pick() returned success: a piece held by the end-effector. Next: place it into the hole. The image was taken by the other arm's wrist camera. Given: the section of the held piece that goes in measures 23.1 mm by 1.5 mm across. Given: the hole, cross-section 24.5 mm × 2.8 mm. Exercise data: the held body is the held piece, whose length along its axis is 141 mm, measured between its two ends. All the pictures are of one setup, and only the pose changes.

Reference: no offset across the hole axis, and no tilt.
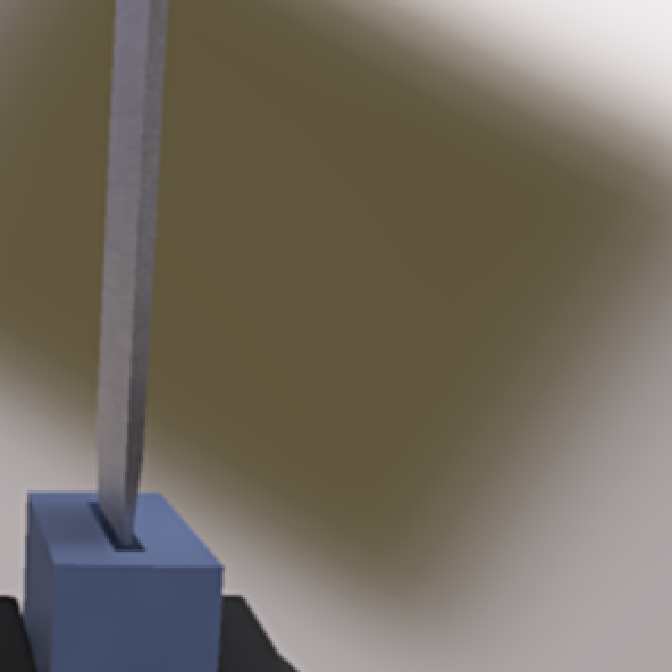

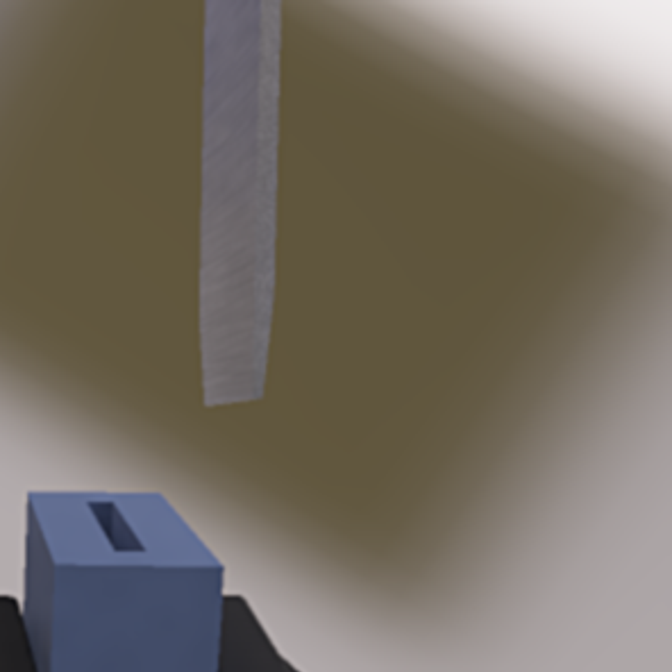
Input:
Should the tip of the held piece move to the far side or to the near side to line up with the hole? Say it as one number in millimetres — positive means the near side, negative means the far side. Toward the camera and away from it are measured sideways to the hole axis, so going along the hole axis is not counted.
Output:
-12.2

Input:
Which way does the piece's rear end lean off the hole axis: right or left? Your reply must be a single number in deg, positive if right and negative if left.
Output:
-2

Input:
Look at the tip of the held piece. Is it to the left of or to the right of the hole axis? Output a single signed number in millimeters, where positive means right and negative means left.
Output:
9.8

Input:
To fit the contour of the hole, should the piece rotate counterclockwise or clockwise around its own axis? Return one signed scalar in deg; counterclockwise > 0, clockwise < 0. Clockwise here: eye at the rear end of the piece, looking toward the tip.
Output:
0

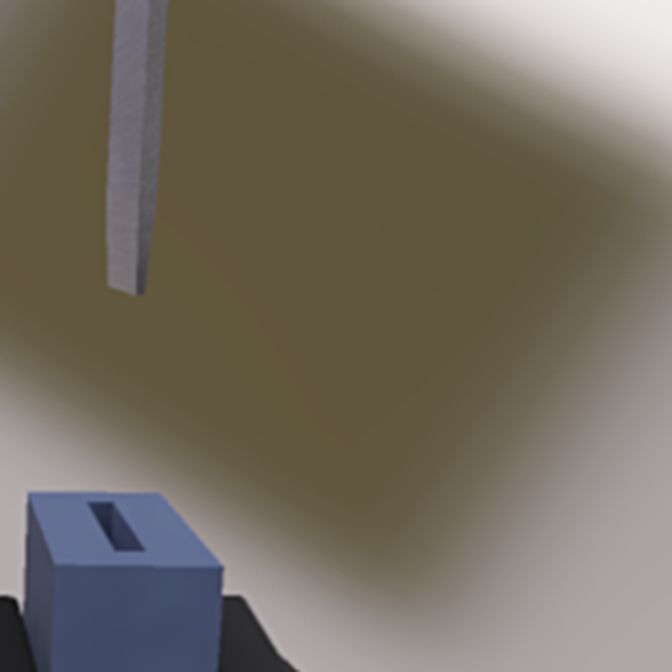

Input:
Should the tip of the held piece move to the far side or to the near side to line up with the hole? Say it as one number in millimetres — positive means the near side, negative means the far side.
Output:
-0.2

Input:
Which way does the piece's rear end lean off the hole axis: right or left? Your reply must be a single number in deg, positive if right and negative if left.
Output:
0

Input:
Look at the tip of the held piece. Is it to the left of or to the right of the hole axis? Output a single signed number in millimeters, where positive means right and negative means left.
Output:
0.0

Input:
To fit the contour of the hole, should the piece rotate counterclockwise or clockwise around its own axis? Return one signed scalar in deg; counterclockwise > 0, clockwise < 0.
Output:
0

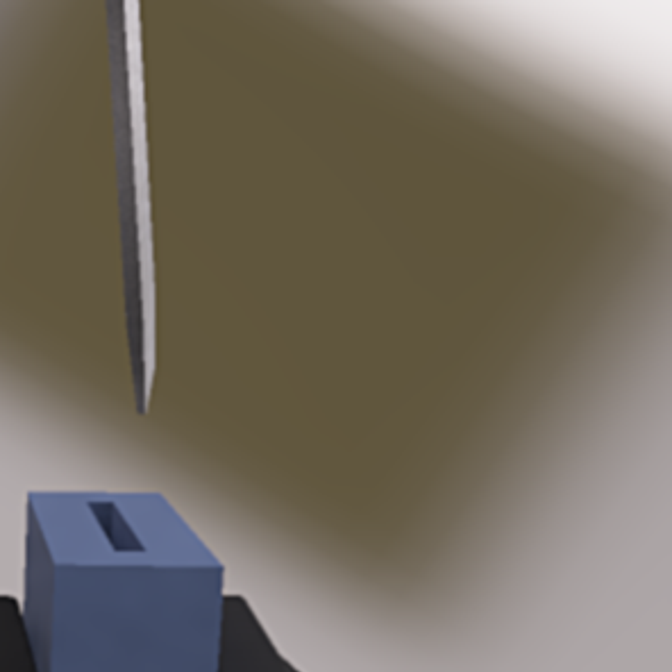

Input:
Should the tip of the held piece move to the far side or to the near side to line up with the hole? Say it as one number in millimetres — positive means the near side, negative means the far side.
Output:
0.7

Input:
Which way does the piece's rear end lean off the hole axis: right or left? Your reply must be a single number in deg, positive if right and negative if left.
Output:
-6

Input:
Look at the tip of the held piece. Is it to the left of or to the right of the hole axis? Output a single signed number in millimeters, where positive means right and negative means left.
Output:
2.4

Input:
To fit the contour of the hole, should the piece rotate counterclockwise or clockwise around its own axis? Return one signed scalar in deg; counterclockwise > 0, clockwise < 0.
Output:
10

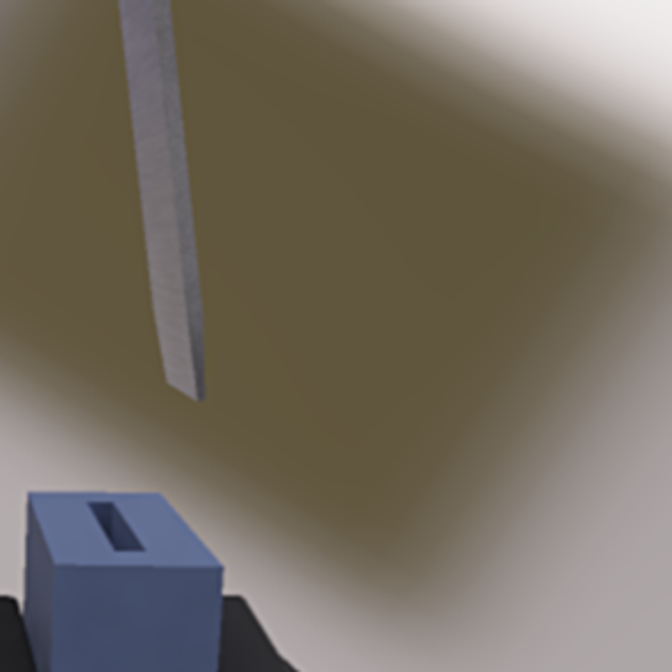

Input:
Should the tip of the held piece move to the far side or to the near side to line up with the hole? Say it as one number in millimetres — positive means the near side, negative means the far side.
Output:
14.1

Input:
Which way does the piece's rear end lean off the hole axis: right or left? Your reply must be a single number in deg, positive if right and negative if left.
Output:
-10

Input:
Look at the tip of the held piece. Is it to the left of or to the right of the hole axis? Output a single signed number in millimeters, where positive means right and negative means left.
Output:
6.2

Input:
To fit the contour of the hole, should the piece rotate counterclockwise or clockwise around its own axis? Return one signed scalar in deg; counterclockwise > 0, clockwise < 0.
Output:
1

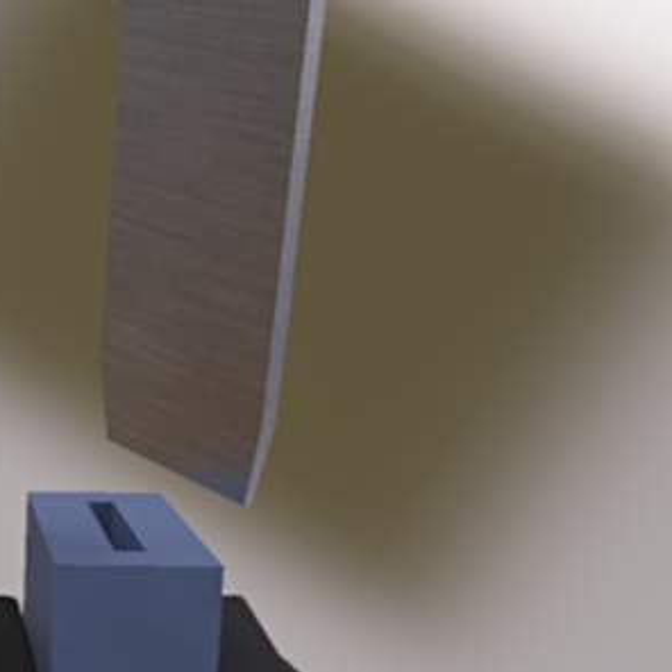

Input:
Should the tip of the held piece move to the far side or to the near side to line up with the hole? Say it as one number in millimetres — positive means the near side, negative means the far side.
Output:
-1.0

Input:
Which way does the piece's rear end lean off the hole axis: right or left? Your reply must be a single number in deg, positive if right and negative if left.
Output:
1

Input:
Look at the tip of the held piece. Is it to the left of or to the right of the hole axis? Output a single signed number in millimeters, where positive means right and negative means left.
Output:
5.4

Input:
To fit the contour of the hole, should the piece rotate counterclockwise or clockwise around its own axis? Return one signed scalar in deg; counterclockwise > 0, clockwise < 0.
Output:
-30

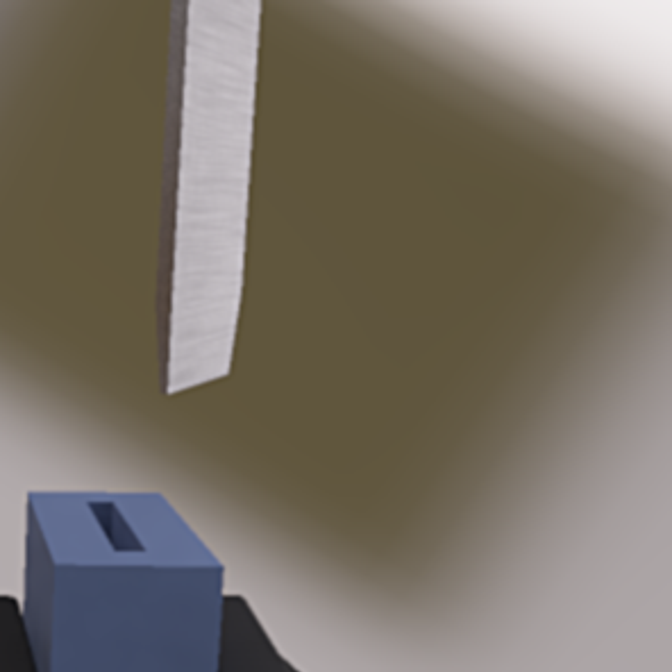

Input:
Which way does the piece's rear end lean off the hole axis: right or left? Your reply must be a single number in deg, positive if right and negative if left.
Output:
0

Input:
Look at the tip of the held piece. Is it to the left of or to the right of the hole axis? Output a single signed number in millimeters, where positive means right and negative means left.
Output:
6.9

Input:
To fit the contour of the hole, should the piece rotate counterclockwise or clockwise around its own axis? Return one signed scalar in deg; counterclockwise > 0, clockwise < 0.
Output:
26

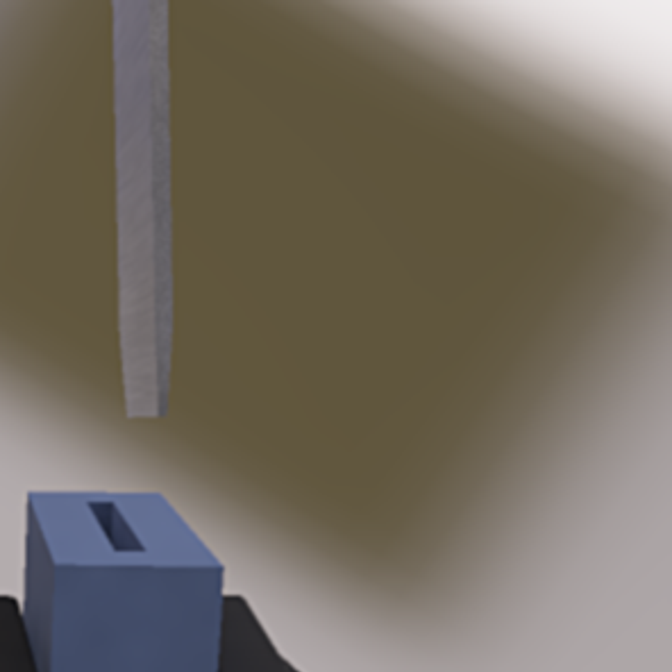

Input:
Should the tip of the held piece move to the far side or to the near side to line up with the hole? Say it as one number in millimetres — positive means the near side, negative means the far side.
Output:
-2.6

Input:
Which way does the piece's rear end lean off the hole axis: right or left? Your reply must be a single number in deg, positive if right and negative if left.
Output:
-4

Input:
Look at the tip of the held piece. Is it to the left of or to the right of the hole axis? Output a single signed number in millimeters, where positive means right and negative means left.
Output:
2.4

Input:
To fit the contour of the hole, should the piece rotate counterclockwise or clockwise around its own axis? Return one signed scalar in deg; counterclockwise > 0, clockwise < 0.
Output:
0
